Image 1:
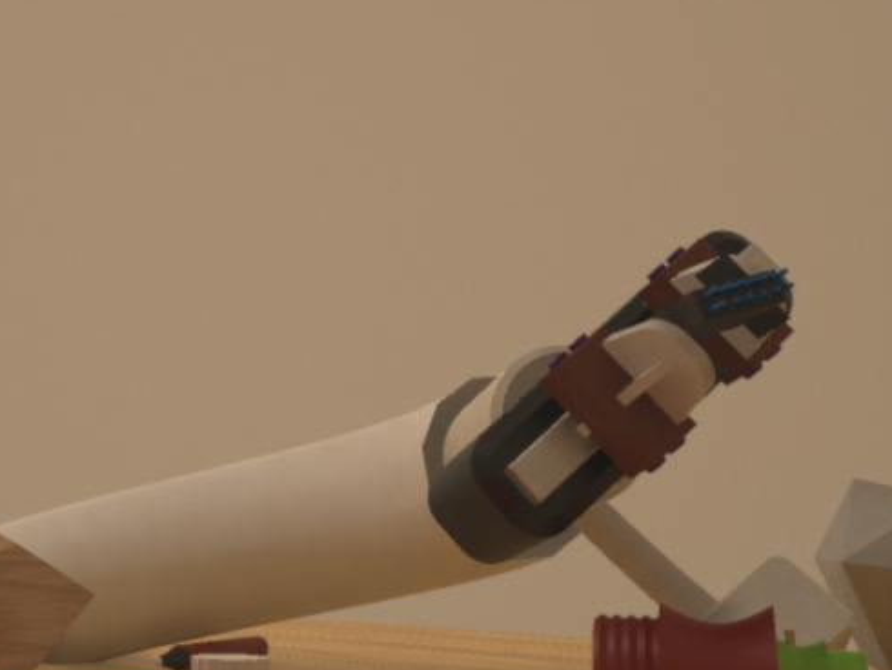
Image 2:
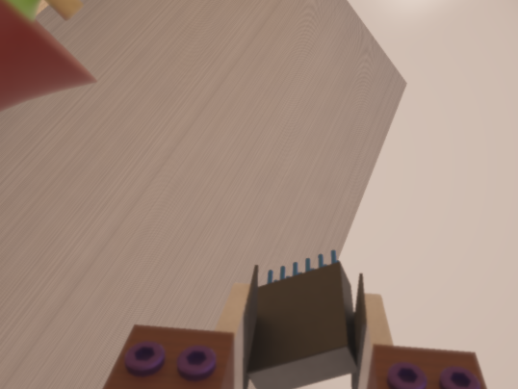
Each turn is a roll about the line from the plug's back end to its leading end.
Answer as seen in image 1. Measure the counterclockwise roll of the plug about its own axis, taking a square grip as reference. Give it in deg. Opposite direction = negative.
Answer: -25
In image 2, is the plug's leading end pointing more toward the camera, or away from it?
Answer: Away
